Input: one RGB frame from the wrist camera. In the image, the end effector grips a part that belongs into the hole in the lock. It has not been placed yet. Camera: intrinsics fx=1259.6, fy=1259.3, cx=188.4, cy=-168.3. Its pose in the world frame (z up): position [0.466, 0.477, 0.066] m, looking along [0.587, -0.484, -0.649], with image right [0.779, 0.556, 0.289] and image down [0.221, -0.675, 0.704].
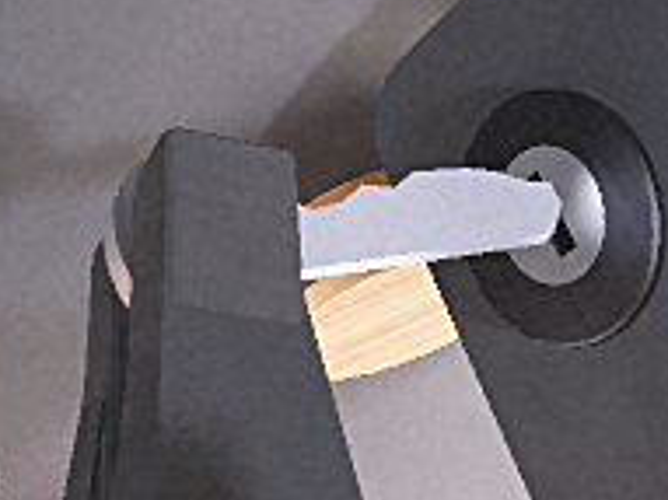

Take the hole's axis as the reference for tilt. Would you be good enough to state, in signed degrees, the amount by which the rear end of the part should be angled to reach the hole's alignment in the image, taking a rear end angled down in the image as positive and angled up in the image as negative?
-7°
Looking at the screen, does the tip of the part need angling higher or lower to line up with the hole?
Lower
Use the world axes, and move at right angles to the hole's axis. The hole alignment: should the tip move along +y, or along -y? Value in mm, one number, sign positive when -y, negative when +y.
3
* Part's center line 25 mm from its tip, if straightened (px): (381, 194)
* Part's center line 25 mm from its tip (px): (356, 224)
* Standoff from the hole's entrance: 2 mm
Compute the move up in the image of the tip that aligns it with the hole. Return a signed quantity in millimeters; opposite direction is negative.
-2
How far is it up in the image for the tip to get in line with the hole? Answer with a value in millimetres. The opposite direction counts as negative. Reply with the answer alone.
-2
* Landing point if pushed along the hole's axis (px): (564, 198)
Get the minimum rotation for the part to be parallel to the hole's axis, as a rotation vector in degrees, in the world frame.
[0, -1, -12]
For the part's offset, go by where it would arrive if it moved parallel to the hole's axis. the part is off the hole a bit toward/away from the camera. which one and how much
toward, 2 mm
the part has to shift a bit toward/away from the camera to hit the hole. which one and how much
away, 2 mm
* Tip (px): (550, 198)
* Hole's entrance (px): (548, 214)
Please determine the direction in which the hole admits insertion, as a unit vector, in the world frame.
[1.00, 0.06, 0.00]
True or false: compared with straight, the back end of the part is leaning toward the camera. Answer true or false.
false
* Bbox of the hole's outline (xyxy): [520, 169, 577, 259]
